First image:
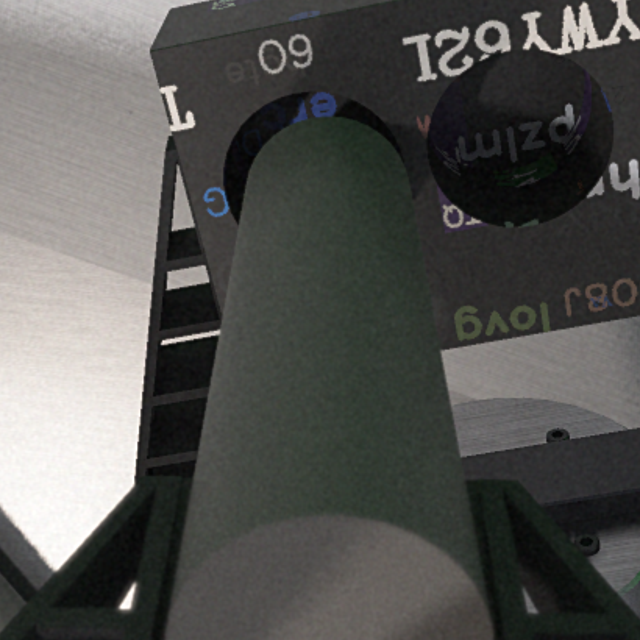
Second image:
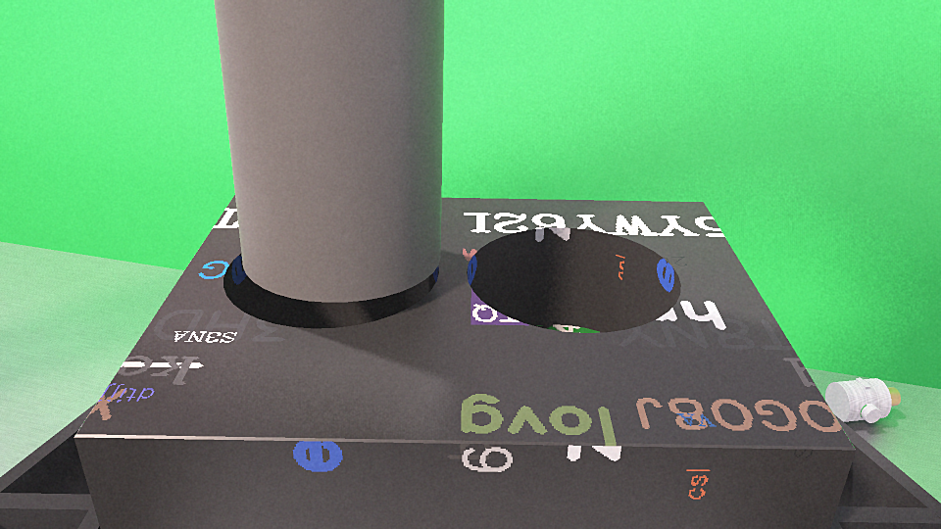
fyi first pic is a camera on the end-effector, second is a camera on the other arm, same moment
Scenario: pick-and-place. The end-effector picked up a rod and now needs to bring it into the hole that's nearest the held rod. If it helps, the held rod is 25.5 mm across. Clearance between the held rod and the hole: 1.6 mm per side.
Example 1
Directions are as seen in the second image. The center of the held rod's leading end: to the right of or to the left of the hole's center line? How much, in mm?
Right, 1 mm
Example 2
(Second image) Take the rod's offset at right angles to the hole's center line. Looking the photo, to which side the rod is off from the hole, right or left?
Right
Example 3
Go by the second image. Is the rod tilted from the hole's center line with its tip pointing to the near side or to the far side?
Near side
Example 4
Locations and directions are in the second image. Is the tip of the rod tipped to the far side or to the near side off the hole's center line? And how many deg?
Near side, 2°
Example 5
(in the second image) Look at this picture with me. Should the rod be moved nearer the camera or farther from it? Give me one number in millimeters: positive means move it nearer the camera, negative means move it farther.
-2 mm
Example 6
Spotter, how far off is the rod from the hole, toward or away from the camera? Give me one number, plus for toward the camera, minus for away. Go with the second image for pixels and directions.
+2 mm
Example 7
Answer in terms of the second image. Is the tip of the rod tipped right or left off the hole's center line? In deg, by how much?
Left, 1°
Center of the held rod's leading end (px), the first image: (327, 196)
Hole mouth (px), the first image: (314, 180)
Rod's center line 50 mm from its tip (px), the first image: (328, 334)
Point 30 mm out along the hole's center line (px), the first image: (310, 258)
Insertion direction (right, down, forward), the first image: [0.02, -0.47, 0.88]
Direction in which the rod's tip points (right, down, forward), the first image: [0.01, -0.43, 0.90]
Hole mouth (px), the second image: (333, 270)
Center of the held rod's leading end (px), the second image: (343, 254)
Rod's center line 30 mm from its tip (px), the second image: (332, 18)
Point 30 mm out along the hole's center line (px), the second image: (316, 46)
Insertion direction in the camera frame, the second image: [-0.02, 0.88, 0.48]
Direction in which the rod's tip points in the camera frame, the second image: [-0.03, 0.89, 0.45]
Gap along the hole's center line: 3 mm
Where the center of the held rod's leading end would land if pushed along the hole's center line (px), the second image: (344, 276)
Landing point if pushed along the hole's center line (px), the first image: (328, 189)
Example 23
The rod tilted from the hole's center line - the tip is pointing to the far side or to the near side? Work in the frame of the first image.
Far side
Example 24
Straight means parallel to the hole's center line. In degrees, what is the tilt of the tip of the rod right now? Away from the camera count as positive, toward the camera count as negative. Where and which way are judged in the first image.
+2°
